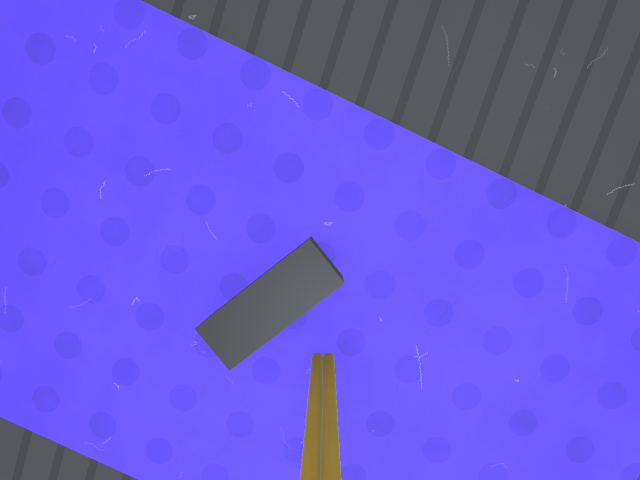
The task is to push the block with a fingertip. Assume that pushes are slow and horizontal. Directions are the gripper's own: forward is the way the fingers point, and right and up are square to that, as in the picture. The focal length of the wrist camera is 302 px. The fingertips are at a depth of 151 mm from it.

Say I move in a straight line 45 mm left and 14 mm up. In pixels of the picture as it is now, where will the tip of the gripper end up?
[233, 338]

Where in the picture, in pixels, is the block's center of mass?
[272, 300]

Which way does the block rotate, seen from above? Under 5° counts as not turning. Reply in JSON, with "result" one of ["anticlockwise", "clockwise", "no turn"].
{"result": "clockwise"}

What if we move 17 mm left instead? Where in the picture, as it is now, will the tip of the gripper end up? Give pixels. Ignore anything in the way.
[288, 365]

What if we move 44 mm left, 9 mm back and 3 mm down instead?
[231, 380]
